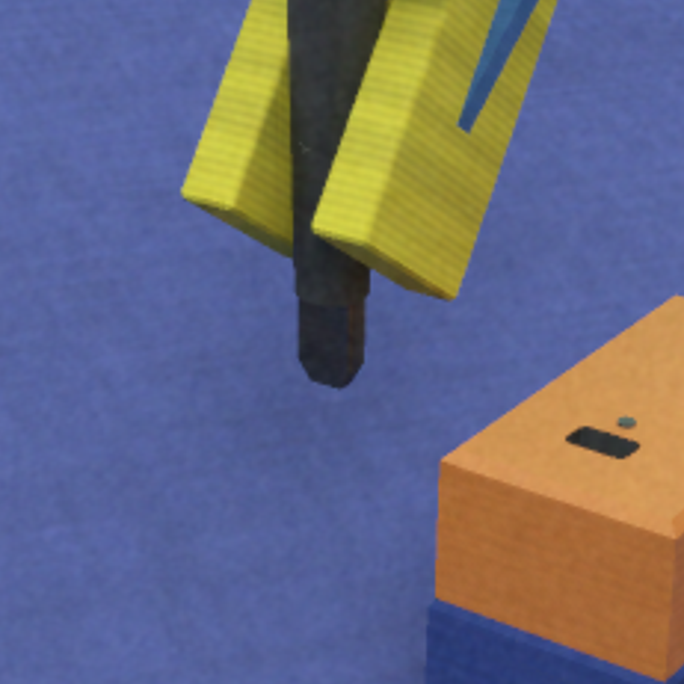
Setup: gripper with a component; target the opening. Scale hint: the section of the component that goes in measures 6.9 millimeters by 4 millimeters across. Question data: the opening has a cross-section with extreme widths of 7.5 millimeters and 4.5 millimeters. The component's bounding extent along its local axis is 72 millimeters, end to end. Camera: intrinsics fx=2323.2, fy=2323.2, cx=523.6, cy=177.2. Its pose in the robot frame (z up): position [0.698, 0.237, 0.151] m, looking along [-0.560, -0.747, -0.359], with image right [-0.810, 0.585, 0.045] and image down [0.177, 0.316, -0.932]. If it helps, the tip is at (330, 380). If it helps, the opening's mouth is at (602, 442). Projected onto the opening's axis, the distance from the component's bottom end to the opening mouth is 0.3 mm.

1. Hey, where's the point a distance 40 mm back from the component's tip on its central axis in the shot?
(336, 26)
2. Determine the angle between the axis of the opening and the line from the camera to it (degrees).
62.6 degrees
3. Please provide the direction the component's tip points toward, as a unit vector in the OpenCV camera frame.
[-0.05, 0.93, 0.36]
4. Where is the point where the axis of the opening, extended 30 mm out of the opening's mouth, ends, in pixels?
(620, 172)
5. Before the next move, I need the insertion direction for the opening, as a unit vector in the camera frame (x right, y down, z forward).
[-0.05, 0.93, 0.36]
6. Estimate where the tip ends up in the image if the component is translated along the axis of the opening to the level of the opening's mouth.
(330, 383)
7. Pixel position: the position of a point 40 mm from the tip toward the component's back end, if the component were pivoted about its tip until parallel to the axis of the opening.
(336, 26)
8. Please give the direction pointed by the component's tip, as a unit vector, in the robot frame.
[0.00, 0.00, -1.00]
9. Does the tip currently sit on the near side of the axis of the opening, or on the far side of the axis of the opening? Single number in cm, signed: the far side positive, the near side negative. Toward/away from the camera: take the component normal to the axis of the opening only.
+1.13
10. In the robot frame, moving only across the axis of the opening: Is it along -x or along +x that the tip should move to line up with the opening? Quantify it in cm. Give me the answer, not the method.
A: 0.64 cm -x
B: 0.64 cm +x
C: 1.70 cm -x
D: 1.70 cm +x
C
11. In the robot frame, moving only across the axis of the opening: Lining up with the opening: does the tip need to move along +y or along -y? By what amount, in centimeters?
+y, 2.61 cm
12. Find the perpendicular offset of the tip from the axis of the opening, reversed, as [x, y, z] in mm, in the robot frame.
[-17.0, 26.1, 0.0]
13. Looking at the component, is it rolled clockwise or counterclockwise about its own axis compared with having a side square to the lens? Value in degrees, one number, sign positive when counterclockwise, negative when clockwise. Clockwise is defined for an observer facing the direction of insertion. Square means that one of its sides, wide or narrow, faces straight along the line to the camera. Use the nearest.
-33.0
